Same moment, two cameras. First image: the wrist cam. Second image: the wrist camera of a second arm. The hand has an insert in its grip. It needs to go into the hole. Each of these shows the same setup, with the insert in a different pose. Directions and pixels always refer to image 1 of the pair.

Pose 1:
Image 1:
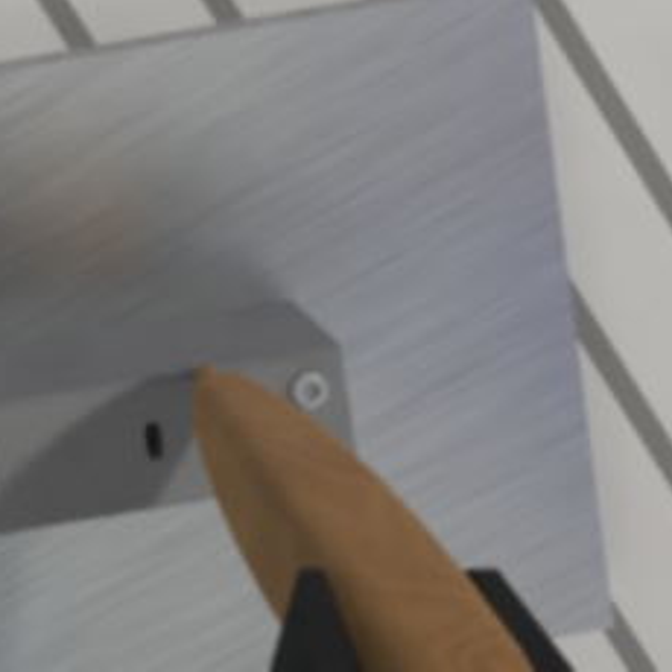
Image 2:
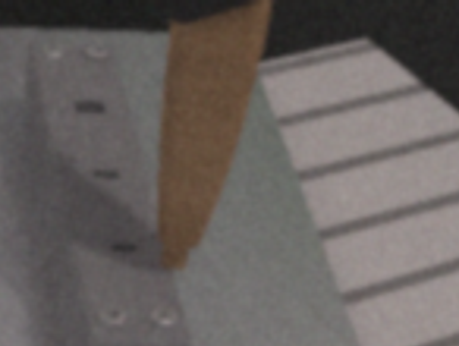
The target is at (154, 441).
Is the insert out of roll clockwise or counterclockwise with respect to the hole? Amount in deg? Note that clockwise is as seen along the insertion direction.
clockwise, 10°

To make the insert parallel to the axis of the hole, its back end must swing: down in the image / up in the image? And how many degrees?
0°

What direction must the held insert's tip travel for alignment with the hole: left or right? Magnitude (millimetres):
left, 6.1 mm

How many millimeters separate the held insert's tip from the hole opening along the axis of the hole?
1.4 mm

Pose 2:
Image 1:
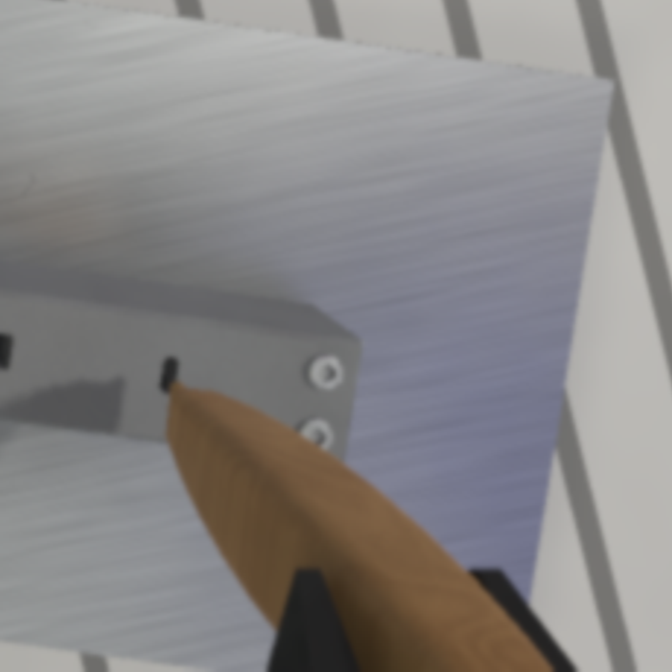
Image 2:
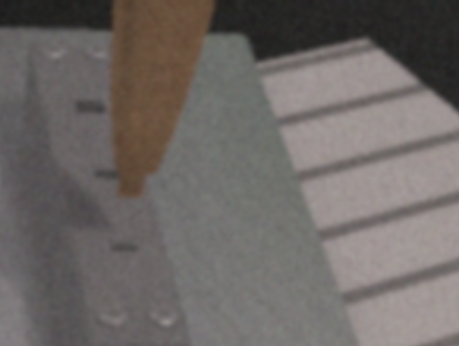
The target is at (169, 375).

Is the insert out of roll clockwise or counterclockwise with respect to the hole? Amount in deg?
counterclockwise, 2°

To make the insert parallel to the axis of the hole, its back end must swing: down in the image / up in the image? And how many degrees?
0°

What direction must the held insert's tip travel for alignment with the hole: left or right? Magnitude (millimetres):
right, 2.0 mm

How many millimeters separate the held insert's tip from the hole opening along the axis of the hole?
9.7 mm
